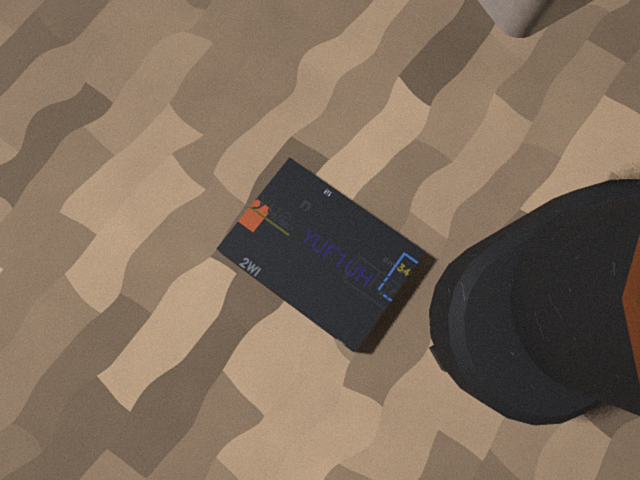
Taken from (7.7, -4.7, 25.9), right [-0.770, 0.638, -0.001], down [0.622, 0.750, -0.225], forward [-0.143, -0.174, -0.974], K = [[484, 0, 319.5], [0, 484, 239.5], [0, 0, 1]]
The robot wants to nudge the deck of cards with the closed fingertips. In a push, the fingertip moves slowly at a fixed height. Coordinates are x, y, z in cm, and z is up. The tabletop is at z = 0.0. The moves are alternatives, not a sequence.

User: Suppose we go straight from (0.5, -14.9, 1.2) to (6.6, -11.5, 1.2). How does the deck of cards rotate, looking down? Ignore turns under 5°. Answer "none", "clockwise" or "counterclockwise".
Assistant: counterclockwise

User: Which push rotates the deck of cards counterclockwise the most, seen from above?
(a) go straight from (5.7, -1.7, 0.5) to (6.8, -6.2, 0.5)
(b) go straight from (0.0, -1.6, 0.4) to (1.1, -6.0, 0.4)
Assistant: (b)

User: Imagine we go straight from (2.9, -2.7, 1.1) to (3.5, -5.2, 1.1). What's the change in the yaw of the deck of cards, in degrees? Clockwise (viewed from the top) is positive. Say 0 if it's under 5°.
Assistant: 0
